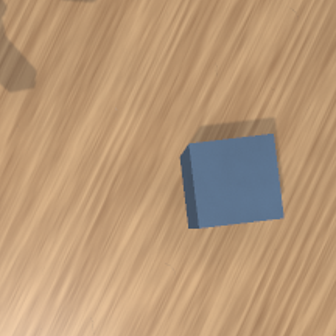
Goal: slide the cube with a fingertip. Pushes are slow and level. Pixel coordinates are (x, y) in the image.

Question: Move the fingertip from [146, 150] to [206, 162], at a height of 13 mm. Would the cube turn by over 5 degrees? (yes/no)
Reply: yes

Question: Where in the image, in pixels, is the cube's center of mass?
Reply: [227, 185]

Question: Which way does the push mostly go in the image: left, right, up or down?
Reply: right
